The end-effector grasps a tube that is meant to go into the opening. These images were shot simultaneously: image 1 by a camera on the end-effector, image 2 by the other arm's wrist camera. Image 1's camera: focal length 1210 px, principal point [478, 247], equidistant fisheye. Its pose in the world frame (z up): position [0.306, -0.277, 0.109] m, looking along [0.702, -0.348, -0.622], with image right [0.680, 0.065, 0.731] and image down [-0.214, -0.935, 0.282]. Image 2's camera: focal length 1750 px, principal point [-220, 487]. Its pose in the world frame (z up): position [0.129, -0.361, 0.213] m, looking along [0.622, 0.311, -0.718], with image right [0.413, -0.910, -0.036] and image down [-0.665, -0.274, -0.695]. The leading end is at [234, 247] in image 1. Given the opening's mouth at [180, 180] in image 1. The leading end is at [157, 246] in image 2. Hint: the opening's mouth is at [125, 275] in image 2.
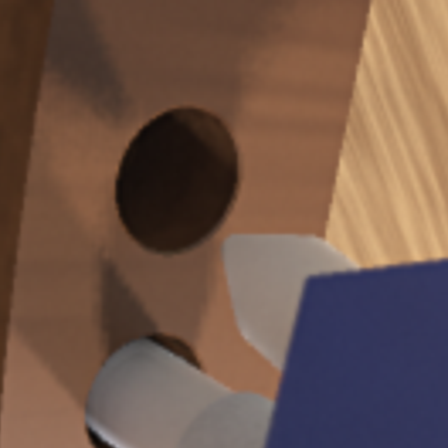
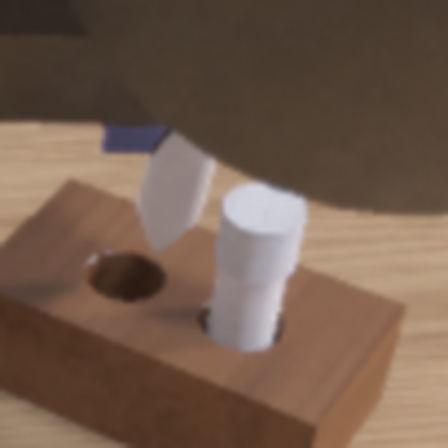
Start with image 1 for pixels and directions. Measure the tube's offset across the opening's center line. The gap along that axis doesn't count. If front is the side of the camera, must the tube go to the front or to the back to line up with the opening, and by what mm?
To the front, 3.2 mm.
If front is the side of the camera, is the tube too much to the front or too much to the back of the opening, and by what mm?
Too much to the back, 3.2 mm.
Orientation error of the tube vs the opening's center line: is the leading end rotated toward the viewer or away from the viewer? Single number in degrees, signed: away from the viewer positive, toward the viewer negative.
2.7
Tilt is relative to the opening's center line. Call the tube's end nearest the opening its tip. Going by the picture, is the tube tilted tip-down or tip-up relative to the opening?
tip-up
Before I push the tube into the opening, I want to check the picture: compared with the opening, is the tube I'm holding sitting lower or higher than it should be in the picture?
lower
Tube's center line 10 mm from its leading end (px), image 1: [292, 296]
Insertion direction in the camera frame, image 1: [-0.73, -0.28, 0.62]
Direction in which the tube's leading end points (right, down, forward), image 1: [-0.63, -0.41, 0.66]
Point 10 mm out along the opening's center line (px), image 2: [131, 228]
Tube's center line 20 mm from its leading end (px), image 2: [181, 159]
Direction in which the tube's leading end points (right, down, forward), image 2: [-0.01, 0.58, 0.82]
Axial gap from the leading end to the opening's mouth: 7.0 mm
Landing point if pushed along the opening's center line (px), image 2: [153, 278]
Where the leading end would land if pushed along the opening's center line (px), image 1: [190, 226]
